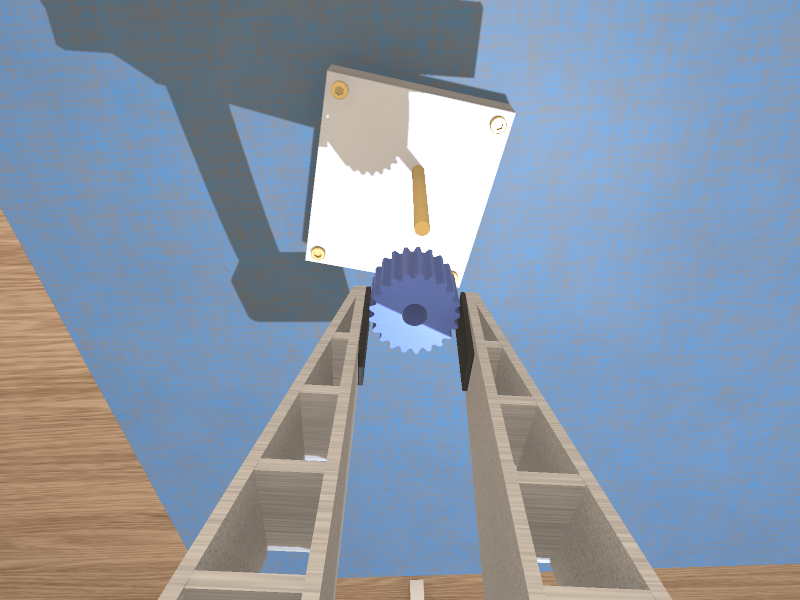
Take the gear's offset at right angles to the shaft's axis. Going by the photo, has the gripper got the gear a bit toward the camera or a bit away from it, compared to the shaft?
A bit away from the camera, 7.7 mm.
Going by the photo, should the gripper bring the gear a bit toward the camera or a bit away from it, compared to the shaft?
A bit toward the camera, 7.7 mm.
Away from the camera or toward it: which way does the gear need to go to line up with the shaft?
toward
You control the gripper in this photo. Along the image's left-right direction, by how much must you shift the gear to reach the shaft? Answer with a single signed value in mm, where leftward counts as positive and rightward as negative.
-3.4 mm
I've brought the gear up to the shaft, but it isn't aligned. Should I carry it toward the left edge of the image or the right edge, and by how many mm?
The right edge, 3.4 mm
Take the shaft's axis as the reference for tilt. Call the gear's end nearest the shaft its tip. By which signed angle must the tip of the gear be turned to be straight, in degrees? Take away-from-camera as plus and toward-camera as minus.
-6°
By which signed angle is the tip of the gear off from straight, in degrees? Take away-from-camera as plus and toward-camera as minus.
+6°
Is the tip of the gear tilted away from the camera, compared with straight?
Yes
